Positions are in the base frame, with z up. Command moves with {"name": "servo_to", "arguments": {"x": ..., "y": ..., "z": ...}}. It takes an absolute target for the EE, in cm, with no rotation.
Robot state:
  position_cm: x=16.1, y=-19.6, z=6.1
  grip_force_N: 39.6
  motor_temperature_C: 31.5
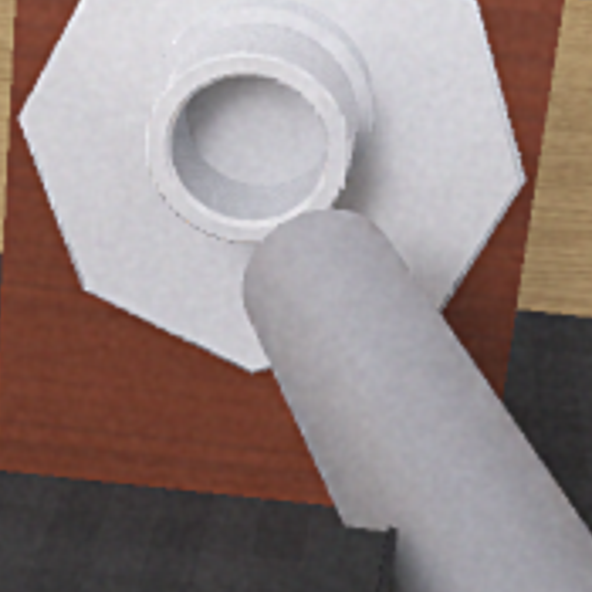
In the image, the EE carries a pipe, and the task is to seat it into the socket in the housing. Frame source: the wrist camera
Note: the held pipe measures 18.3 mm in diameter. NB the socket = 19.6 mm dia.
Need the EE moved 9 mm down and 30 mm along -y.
{"name": "servo_to", "arguments": {"x": 16.1, "y": -22.6, "z": 5.2}}
